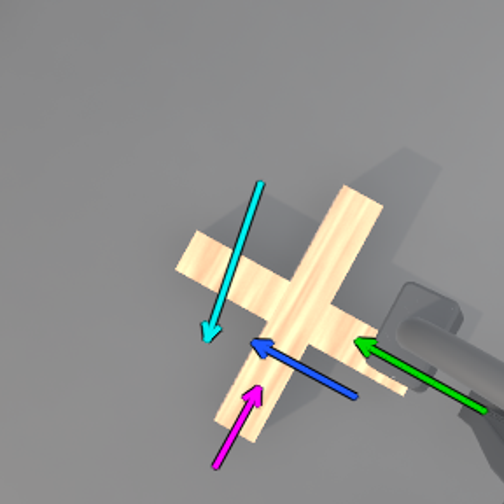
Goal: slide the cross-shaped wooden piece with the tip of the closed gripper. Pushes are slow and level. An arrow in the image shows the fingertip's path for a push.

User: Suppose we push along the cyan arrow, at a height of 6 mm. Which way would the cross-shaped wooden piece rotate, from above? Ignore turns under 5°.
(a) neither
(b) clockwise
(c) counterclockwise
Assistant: c

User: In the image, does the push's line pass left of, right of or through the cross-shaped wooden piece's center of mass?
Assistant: Left of it

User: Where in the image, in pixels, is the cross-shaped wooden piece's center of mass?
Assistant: (298, 312)

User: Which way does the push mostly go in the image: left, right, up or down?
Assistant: down

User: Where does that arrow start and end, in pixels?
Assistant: From (260, 183) to (207, 339)
